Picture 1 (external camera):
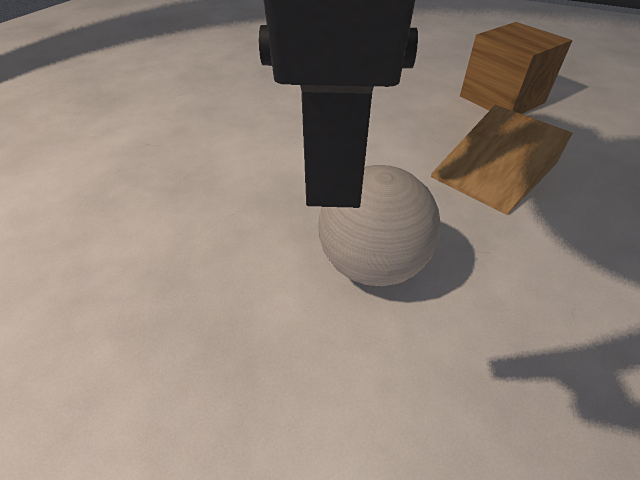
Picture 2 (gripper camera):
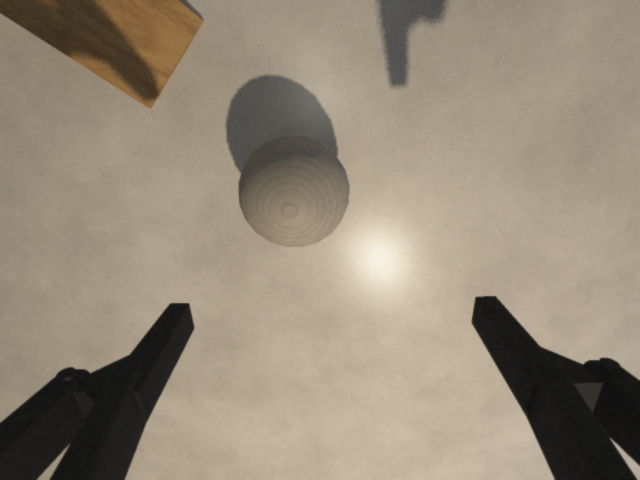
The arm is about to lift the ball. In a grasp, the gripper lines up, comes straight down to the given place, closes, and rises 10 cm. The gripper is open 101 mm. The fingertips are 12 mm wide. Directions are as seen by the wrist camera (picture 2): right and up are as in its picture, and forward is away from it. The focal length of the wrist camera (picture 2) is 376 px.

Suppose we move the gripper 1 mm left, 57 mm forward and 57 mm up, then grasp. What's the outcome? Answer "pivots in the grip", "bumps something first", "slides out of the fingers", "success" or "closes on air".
success
